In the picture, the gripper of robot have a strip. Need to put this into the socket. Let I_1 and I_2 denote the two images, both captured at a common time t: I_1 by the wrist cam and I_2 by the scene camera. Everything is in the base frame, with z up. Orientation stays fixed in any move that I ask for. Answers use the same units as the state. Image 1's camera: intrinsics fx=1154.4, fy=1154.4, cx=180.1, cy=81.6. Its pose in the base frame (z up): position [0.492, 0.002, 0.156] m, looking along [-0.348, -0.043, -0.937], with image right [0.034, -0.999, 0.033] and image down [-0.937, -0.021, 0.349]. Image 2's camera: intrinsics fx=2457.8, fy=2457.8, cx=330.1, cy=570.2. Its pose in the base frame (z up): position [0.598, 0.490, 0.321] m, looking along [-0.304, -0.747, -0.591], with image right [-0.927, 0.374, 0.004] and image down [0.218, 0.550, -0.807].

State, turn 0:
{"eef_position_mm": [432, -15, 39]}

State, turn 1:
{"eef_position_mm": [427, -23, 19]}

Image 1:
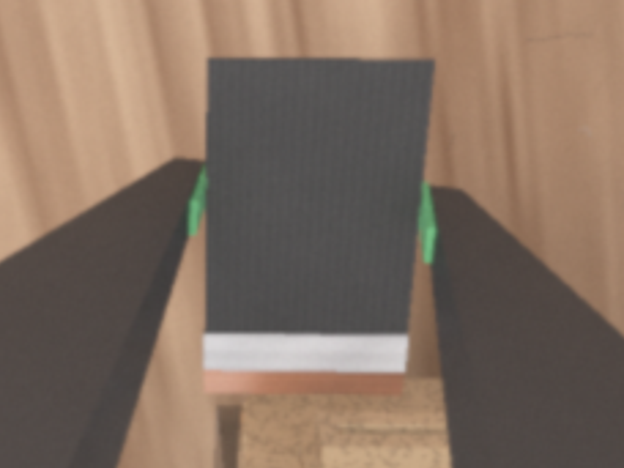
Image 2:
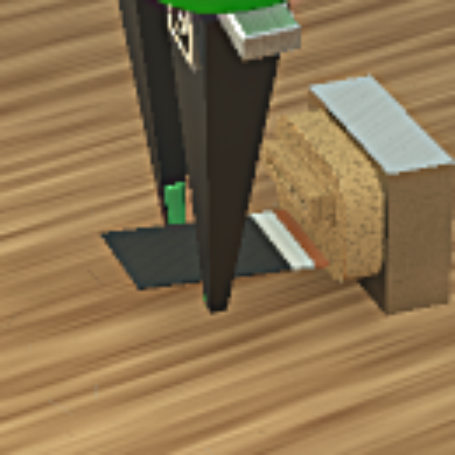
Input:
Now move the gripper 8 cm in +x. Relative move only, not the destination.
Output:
[80, 0, 0]
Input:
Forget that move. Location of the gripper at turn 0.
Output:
[432, -15, 39]
